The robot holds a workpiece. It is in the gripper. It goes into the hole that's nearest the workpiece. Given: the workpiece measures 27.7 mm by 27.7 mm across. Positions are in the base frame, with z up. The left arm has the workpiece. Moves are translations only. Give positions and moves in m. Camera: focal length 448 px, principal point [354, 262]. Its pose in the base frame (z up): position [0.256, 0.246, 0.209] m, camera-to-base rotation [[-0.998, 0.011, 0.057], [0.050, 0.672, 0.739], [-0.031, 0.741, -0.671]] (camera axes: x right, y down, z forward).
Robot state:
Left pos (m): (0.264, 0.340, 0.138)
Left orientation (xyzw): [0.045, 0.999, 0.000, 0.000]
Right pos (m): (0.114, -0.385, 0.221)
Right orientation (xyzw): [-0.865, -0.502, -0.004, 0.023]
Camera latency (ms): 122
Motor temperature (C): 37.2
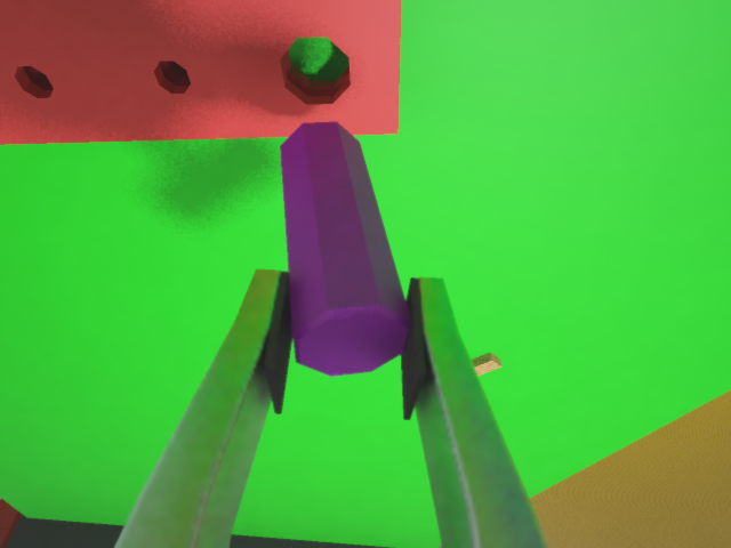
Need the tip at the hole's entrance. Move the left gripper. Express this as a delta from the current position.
(0.005, -0.009, -0.047)
